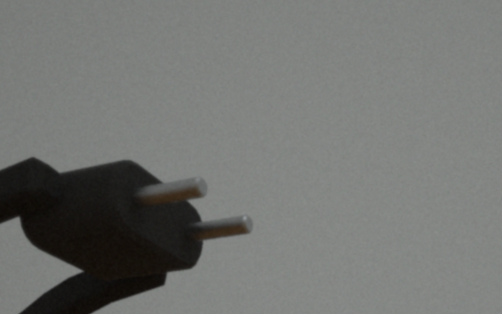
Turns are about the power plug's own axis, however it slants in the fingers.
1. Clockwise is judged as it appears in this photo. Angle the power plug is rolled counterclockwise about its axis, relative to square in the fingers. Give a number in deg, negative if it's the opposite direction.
5
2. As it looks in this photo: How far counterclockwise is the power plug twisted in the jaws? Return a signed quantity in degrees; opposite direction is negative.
5
